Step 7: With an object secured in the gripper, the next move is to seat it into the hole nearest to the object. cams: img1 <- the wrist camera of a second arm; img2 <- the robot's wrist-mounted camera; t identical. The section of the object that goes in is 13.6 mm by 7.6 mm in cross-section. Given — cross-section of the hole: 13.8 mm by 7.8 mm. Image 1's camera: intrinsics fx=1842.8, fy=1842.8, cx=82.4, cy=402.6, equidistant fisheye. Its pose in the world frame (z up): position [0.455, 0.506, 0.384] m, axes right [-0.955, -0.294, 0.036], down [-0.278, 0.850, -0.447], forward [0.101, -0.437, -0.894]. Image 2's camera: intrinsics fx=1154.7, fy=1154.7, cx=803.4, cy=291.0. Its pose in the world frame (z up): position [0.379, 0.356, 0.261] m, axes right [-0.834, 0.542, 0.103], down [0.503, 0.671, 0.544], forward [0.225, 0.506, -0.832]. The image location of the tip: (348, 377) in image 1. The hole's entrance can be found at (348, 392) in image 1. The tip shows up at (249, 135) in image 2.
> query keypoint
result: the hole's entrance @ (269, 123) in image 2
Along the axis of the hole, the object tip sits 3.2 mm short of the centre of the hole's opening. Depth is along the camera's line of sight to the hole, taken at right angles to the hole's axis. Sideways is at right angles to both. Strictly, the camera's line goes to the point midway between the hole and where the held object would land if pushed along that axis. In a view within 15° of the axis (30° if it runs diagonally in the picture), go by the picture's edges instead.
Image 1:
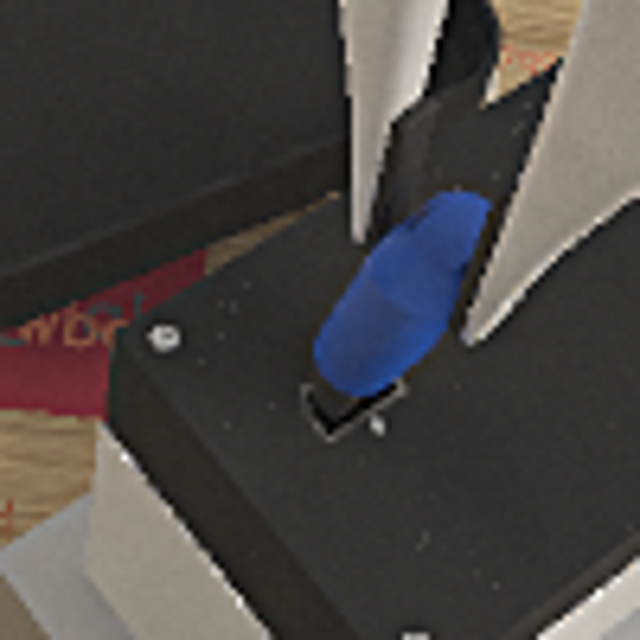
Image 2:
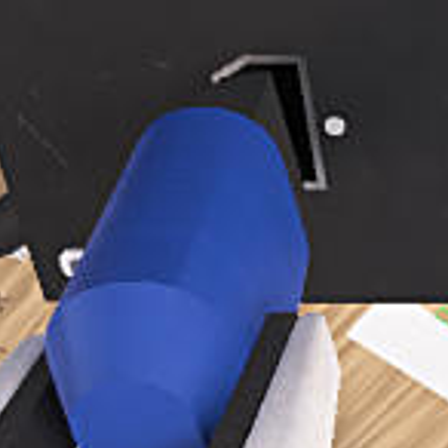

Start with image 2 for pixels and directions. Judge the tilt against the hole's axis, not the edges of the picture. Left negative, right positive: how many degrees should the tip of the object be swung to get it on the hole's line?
7°
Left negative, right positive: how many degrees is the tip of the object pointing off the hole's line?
-7°
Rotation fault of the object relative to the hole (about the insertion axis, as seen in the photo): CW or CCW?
CCW
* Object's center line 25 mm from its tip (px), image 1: (396, 312)
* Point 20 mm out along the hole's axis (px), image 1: (372, 327)
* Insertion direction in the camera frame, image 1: [-0.04, 0.45, 0.89]
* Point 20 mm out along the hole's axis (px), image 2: (207, 215)
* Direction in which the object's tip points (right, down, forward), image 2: [-0.25, -0.53, 0.81]
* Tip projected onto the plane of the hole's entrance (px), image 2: (258, 122)
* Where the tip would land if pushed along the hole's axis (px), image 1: (344, 387)
